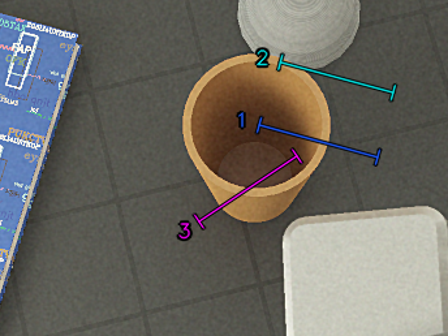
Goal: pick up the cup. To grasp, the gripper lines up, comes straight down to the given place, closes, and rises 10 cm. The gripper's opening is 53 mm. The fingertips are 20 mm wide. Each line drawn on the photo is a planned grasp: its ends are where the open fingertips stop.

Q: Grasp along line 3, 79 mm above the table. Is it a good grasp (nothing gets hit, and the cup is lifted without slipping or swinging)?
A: No
